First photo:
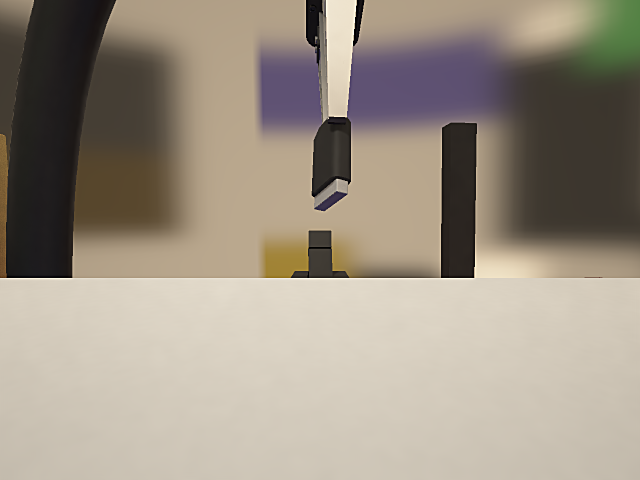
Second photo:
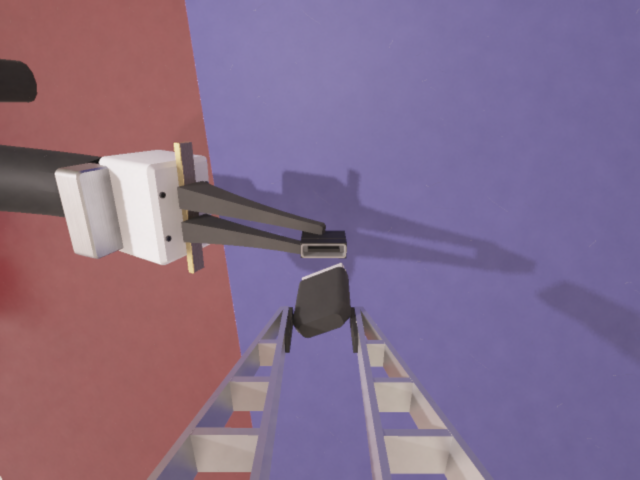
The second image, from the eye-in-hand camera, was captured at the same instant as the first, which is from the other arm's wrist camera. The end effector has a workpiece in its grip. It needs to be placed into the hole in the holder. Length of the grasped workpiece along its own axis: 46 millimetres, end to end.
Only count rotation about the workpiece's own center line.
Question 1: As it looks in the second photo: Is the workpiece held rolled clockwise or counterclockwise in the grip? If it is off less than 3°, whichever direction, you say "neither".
Counterclockwise

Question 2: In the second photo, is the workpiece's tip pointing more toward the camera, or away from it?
Away

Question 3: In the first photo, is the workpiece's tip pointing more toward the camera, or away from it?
Toward

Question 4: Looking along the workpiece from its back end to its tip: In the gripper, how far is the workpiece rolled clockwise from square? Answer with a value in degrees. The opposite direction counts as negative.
-24
